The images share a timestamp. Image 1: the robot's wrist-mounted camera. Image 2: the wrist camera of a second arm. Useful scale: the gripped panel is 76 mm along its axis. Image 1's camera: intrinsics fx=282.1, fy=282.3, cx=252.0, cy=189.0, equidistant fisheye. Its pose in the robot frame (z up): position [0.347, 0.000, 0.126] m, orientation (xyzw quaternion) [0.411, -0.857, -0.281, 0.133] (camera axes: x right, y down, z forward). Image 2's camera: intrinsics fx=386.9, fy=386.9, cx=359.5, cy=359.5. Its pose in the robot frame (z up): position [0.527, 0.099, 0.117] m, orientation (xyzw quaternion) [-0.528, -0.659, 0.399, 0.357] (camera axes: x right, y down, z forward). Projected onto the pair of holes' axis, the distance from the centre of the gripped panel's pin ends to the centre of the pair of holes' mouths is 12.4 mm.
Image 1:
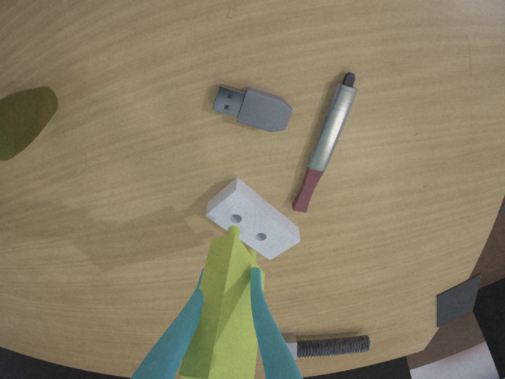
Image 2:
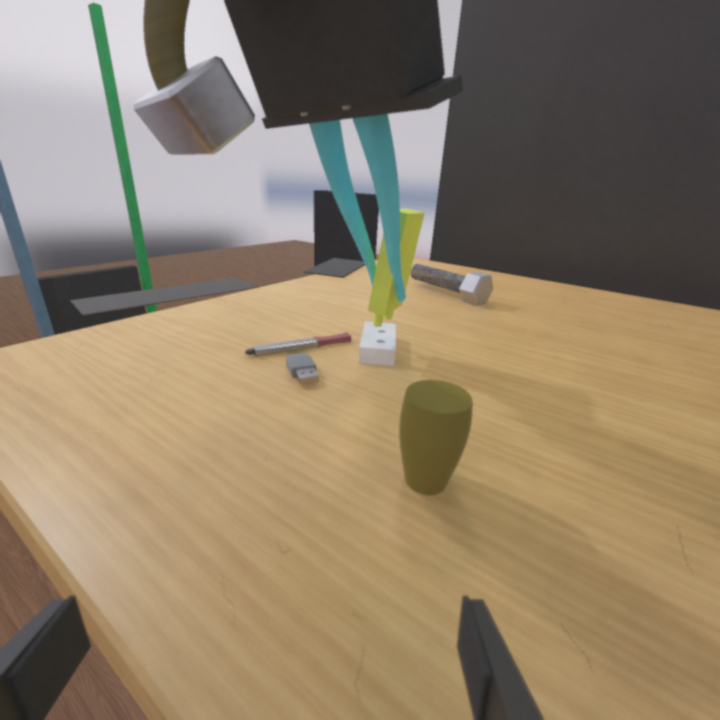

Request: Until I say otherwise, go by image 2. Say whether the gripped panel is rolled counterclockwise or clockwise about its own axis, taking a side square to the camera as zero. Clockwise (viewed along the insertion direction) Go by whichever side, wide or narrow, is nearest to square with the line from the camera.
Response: clockwise

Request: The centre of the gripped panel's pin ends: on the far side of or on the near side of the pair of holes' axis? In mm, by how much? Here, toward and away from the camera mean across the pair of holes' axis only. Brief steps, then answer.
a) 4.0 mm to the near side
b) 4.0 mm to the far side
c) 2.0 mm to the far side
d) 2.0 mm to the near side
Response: Image 2: tip at [382, 322], pair of holes at [381, 336]
Image 1: tip at [242, 240], pair of holes at [248, 228]
Let g be the gap along the axis, d the offset away from image 2's camera, and s the offset to the right in image 2
s ≈ 0.0 mm
In image 2 it looks 10.1 mm out along the axis: 0.93 g + 0.37 d = 10.1
In image 1 it looks -2.9 mm across the axis (right is positive): 0.72 d - 0.69 s = -2.9
Solving: g = 12.5 mm, d = -4.0 mm
Answer: a

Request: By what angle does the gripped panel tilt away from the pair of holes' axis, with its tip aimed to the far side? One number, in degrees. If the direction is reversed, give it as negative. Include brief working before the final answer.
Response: If it were straight, the gripped panel would be seen about 71° from end-on
It's seen about 70° from end-on
Its tail end leans 71 - 70 = 1° to the near side, so its tip points to the far side
Answer: +1

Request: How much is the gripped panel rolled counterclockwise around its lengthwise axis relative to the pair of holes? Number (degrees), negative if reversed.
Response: -21

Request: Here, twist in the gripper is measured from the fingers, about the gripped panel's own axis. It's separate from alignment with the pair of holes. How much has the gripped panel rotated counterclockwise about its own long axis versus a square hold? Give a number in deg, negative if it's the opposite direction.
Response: +23
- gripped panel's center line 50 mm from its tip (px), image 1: [227, 331]
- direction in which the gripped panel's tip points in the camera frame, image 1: [0.11, -0.65, 0.75]
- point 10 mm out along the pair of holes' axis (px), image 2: [382, 323]
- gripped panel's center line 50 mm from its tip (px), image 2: [398, 251]
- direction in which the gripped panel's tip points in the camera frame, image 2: [-0.18, 0.88, 0.44]
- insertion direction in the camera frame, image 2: [-0.05, 0.90, 0.43]
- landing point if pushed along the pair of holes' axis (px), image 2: [381, 338]
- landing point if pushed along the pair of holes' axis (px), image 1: [243, 224]
